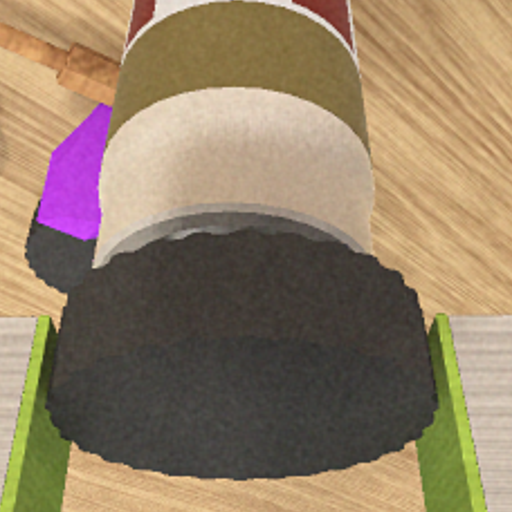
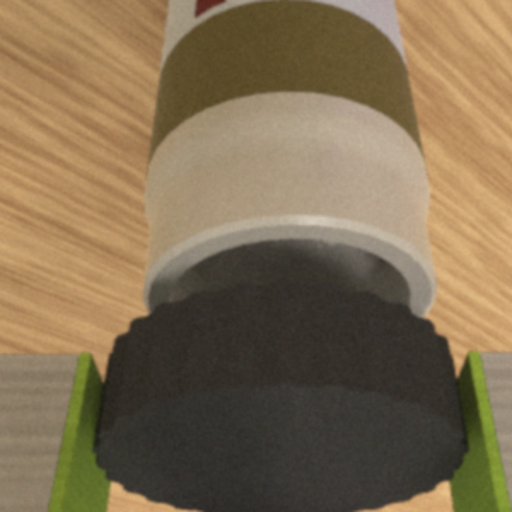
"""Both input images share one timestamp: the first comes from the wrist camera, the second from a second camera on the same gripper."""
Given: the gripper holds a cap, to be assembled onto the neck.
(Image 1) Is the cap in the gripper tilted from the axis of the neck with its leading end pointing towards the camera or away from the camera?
towards

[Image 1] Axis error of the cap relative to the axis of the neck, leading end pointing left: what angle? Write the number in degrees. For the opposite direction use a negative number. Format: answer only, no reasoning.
1

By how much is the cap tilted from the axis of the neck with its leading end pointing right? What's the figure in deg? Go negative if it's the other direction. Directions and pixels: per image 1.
-1

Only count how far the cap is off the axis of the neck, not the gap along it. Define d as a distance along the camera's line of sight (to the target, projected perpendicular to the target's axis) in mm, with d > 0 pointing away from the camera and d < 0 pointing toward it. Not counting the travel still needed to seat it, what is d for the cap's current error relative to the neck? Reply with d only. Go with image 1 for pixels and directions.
-5

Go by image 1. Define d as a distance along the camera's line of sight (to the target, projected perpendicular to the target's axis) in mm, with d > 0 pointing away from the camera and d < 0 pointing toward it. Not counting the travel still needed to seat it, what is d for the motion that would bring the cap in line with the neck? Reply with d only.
5

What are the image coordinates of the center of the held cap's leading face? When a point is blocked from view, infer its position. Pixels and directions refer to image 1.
[243, 329]

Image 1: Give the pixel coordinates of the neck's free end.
[233, 294]

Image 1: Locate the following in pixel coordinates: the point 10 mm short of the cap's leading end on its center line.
[242, 398]

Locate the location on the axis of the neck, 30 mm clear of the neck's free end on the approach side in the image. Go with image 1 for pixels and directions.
[227, 500]

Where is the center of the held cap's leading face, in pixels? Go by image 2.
[281, 374]

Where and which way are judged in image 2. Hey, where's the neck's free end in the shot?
[290, 307]

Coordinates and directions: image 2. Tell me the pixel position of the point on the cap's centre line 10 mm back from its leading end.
[281, 441]

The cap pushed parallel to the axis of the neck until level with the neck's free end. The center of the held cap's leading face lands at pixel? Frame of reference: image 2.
[280, 322]

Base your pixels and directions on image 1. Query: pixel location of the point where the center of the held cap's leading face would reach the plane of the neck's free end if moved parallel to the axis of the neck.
[243, 277]

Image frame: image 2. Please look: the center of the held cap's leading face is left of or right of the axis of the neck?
left
